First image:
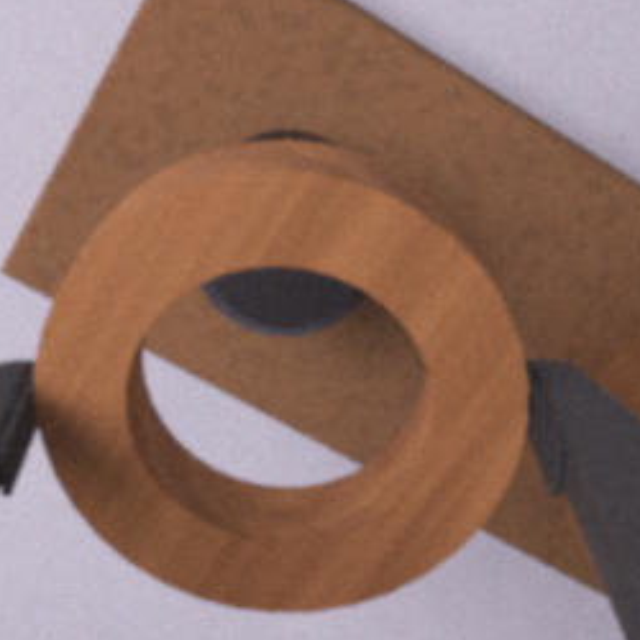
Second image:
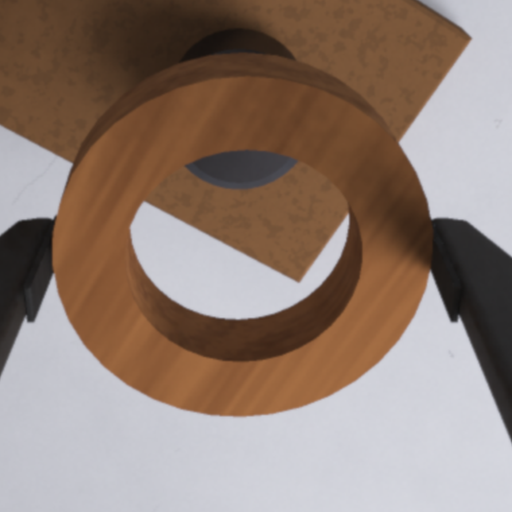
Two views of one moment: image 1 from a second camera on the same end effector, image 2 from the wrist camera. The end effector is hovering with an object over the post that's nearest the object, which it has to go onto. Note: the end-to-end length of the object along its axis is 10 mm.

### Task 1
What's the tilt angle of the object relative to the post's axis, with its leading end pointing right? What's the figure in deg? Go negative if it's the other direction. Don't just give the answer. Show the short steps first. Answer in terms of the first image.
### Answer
Leading end at (284, 363)
10 mm back along its center line: (278, 410)
If it were straight, that would be at (283, 410)
The difference has a component of 4.5 px left
At about 11.03 px/mm, that's 4.5 / 11.03 = 0.4 mm
Its tail end leans asin(0.4 / 10) = 2° that way, so its leading end points right
Final answer: +2
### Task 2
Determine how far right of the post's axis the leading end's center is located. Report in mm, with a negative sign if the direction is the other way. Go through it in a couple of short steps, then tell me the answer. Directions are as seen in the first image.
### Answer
Leading end at (284, 363), post at (285, 255)
Gap along the axis ≈ 34.9 mm
Pushed straight on, it lands at (287, 246)
Its miss has a component of 2.0 px right
Scale that way ≈ 8.0 px/mm
Offset = 2.0 / 8.0 = 0.2 mm
Final answer: +0.2
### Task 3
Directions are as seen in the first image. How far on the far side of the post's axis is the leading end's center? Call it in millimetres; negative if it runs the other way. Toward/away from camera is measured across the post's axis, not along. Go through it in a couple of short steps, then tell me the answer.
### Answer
The first image: leading end at (284, 363), post at (285, 255)
The second image: leading end at (240, 224), post at (239, 125)
Let g be the gap along the axis, d the offset away from the first image's camera, and s the offset to the right in the first image
s ≈ 0.3 mm
In the first image it looks 10.6 mm out along the axis: 0.34 g + 0.94 d = 10.6
In the second image it looks 12.5 mm out along the axis: 0.32 g - 0.94 d - 0.05 s = 12.5
Solving: g = 35.0 mm, d = -1.4 mm
Final answer: -1.4
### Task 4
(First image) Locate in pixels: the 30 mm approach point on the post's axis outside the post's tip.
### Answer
(282, 354)
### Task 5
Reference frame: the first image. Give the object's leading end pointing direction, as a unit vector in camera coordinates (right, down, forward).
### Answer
[0.05, -0.43, 0.90]
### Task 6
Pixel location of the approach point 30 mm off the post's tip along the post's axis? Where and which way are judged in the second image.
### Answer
(241, 200)
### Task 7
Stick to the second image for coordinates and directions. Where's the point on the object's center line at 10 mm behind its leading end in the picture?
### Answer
(244, 260)
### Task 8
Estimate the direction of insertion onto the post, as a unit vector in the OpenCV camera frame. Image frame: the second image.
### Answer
[-0.01, -0.43, 0.90]
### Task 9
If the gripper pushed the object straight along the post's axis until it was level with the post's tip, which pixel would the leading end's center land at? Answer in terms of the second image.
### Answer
(237, 133)
